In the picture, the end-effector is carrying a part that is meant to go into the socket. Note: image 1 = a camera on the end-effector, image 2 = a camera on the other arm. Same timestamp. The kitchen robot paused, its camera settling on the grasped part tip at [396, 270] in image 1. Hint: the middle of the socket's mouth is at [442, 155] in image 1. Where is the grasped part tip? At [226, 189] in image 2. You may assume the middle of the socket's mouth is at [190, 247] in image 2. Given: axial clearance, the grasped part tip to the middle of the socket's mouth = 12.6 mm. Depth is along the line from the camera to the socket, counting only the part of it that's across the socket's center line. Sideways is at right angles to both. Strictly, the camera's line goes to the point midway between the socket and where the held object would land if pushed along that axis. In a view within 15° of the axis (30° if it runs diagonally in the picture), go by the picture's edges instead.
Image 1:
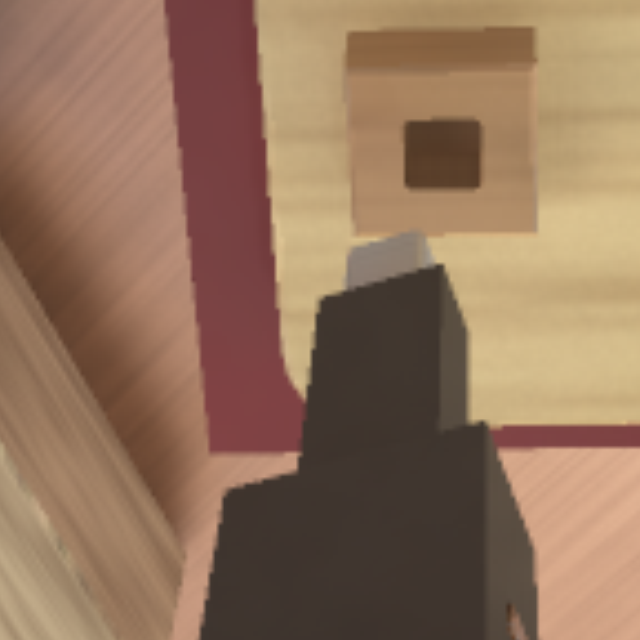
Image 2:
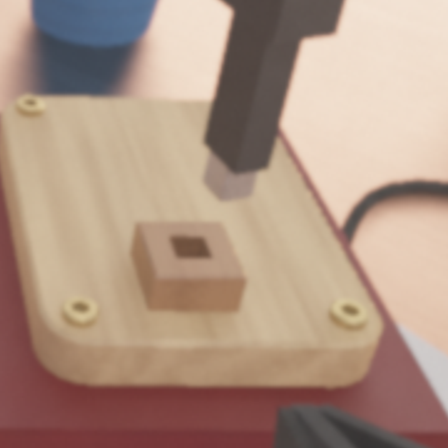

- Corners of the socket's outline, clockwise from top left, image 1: [402, 120], [481, 118], [482, 189], [405, 190]
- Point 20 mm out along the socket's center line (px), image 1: [439, 300]
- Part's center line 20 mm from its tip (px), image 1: [385, 444]
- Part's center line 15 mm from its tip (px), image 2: [249, 97]
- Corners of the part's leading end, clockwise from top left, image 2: [200, 182], [232, 176], [253, 197], [220, 203]
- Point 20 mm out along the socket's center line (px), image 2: [216, 133]
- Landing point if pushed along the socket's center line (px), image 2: [209, 260]
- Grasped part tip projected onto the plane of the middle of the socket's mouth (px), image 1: [402, 181]
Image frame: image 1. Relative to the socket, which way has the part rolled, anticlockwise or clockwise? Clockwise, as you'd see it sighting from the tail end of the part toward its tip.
Anticlockwise
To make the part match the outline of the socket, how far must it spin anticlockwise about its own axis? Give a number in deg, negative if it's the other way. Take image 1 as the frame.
-16.6
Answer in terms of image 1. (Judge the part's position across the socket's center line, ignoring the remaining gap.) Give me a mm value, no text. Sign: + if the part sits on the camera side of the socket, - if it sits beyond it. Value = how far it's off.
-2
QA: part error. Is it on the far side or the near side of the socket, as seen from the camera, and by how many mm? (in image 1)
Far side, 2 mm
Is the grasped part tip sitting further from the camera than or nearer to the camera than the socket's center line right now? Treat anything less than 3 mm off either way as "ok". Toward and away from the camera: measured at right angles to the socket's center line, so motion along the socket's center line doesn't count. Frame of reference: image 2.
ok
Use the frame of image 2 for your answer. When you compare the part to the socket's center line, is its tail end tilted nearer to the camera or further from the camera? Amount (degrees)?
0.0°
